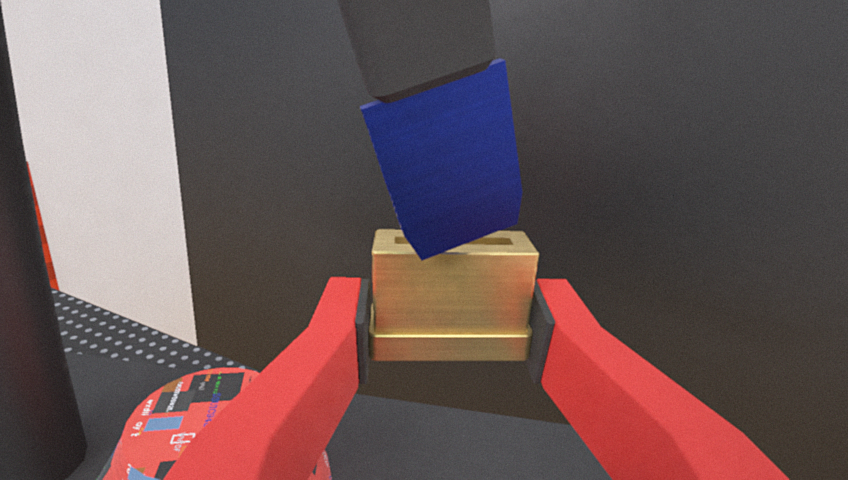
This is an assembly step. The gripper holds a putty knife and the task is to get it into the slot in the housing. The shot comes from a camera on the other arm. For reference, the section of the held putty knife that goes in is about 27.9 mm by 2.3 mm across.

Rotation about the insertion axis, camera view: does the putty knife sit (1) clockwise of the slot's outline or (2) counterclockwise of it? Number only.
2
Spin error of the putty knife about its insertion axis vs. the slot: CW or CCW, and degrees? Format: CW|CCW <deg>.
CCW 13
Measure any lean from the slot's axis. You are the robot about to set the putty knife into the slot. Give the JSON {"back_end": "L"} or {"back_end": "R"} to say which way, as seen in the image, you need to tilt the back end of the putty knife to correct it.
{"back_end": "R"}
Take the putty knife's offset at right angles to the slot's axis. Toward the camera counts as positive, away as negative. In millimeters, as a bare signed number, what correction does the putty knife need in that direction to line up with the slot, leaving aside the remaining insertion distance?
-10.6
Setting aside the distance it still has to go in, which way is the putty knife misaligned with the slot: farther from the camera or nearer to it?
Nearer
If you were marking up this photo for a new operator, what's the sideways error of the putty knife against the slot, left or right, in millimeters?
Right, 3.8 mm
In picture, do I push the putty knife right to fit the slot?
No
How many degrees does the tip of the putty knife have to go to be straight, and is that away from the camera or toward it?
15°, toward the camera
